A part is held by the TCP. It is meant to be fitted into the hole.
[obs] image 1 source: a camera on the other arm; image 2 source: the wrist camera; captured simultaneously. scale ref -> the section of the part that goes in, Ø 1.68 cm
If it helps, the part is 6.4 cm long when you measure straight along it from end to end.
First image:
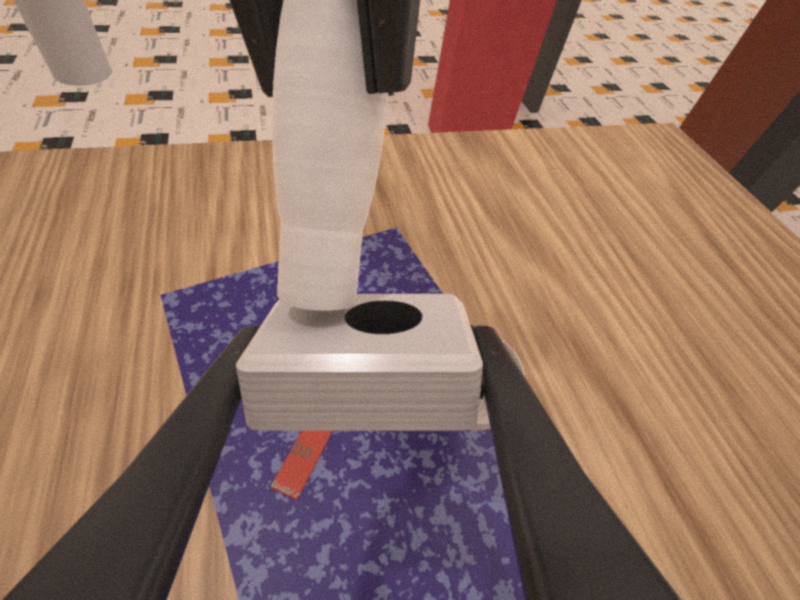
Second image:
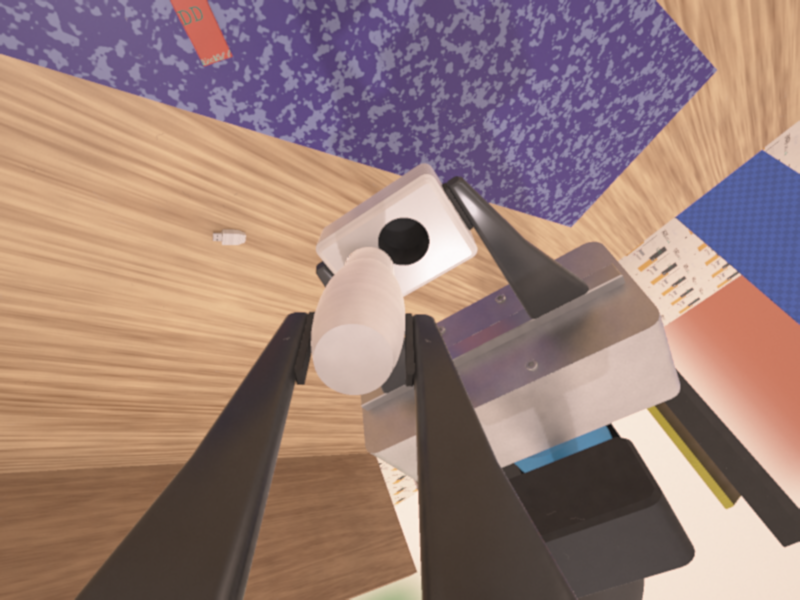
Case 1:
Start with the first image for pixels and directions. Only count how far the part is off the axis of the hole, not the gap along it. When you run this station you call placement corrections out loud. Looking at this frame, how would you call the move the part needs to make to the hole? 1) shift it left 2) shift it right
2
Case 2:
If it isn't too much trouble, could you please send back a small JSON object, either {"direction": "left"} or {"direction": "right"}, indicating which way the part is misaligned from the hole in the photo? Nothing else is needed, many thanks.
{"direction": "left"}
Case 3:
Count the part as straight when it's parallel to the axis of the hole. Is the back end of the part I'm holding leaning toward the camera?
No.
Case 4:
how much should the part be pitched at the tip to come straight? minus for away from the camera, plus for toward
-8°
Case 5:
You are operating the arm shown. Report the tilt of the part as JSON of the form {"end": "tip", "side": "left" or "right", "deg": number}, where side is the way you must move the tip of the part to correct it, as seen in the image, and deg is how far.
{"end": "tip", "side": "right", "deg": 8}
